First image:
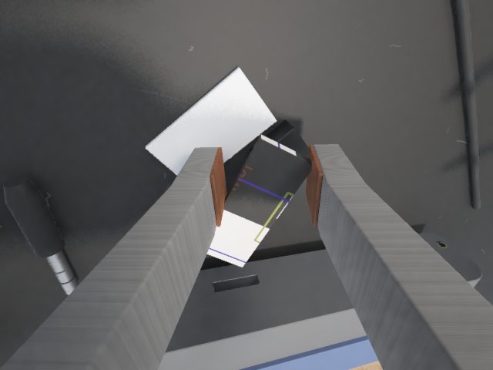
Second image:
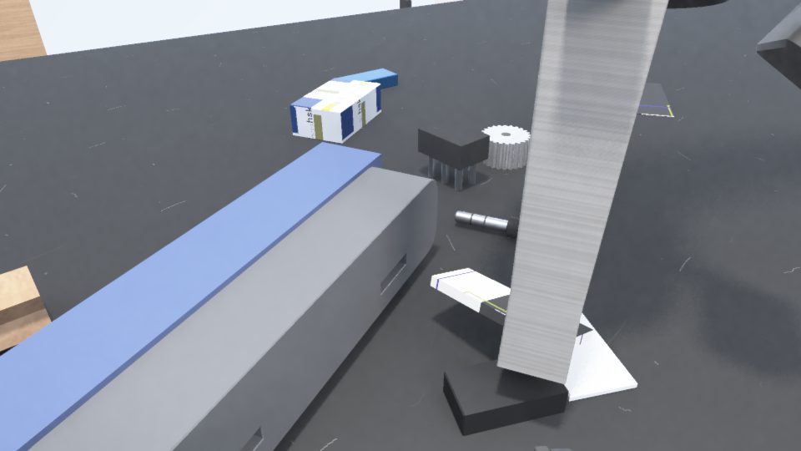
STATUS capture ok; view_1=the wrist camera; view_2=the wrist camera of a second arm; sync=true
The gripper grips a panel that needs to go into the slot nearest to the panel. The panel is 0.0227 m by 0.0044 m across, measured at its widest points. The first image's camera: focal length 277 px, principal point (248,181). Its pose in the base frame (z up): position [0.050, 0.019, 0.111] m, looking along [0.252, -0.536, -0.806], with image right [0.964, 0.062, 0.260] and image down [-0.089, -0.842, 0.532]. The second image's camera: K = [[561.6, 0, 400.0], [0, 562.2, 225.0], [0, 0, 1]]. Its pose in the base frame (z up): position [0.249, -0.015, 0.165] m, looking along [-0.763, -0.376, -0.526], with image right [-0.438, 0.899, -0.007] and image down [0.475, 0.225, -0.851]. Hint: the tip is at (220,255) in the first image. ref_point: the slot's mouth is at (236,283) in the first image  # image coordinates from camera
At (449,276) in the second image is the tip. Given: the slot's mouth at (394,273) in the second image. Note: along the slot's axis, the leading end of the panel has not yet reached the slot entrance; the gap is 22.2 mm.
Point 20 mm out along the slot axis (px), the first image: (238,256)
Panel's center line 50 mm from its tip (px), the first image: (272,174)
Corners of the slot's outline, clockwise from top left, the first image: (212,282), (256,274), (259,283), (214,292)
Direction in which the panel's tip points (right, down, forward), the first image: [-0.45, 0.76, 0.47]
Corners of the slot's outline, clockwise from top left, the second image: (406,253), (406,264), (381,294), (380,283)
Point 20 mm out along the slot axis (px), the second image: (437,285)
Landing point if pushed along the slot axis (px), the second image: (402,263)
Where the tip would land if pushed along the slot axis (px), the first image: (220,285)

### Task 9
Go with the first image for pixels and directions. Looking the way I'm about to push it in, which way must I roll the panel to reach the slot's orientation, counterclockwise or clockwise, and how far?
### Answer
Counterclockwise, 18°.

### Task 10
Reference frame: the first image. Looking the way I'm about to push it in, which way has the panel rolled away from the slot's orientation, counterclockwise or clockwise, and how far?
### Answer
Clockwise, 18°.

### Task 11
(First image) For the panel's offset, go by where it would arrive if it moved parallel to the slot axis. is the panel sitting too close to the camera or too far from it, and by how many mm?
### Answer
too close to the camera, 1.8 mm

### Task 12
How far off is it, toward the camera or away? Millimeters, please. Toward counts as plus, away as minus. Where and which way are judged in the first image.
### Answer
+1.8 mm

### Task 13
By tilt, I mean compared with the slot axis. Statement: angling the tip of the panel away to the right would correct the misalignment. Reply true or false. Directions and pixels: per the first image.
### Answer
true

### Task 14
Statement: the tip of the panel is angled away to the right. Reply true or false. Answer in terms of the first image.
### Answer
false

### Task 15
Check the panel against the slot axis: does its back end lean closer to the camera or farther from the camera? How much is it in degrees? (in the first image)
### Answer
0°

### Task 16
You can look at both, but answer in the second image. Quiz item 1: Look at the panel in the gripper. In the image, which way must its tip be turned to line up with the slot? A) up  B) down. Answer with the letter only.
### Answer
B

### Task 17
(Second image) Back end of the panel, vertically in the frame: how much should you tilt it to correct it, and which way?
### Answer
10°, up
